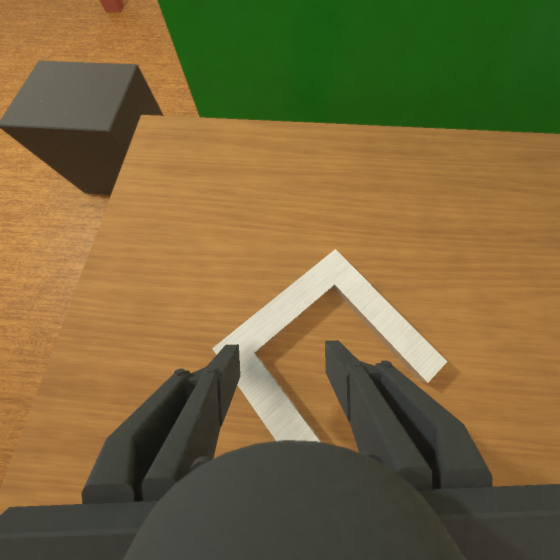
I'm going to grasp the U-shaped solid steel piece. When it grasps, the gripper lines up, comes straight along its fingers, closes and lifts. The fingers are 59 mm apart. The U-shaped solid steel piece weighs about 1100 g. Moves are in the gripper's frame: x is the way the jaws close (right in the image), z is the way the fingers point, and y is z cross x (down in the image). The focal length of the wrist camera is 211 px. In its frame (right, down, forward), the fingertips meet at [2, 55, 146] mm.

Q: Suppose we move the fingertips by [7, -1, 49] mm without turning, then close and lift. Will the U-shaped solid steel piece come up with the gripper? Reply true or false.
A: false
